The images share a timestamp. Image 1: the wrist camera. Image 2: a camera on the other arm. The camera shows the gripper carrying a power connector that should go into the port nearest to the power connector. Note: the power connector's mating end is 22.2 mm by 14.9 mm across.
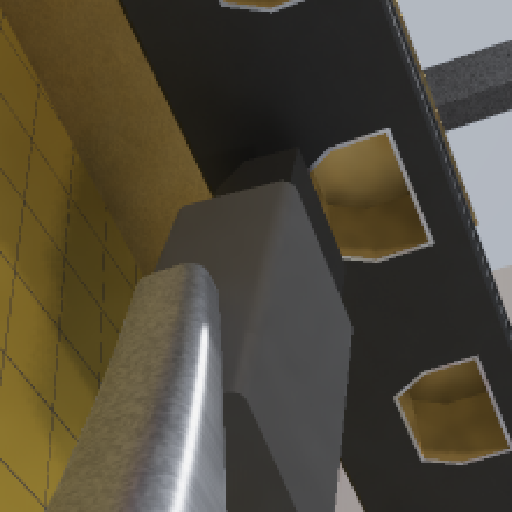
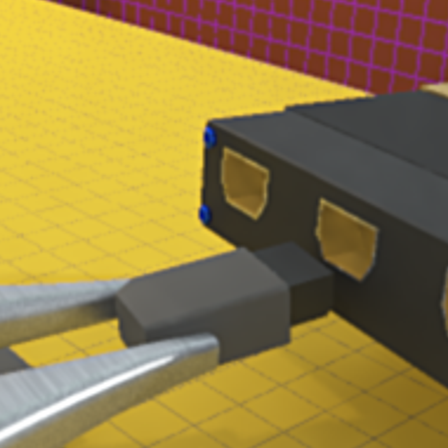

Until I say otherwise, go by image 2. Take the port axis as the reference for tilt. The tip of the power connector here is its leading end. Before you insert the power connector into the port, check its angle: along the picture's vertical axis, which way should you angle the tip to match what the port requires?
Down

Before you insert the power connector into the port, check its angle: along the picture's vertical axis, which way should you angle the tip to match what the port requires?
Down

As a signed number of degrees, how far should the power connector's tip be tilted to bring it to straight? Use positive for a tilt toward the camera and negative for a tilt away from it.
-10°

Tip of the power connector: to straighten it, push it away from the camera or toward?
Away

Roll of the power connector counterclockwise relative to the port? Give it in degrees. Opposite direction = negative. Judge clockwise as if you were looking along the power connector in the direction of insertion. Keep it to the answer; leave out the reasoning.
0

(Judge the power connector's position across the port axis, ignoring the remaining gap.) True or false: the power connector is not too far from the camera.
False

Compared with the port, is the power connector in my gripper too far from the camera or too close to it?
It's too far from the camera.

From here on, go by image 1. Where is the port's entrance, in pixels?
x=363, y=203

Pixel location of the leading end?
x=278, y=217

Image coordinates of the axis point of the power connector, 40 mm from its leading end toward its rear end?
x=237, y=391

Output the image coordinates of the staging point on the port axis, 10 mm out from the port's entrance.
x=370, y=240

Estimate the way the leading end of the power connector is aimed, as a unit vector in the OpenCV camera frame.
[0.17, -0.34, 0.92]

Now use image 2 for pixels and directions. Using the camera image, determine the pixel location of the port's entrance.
x=345, y=242

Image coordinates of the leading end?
x=313, y=280

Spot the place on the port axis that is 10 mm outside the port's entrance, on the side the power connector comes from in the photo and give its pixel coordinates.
x=315, y=248

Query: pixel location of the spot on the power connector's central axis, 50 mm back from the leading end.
x=146, y=329

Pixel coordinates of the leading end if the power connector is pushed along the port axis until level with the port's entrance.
x=327, y=277

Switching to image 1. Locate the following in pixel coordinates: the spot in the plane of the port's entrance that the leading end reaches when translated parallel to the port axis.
x=277, y=200
